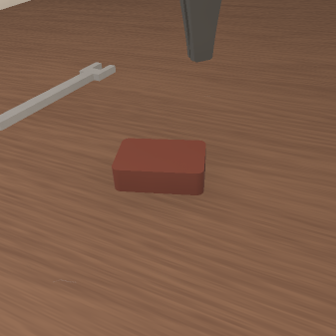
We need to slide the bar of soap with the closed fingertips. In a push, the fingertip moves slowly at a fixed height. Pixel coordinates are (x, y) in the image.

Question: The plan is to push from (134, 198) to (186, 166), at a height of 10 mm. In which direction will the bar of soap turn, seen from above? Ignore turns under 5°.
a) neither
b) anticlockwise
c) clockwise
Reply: b

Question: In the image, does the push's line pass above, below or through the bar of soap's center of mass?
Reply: Below it
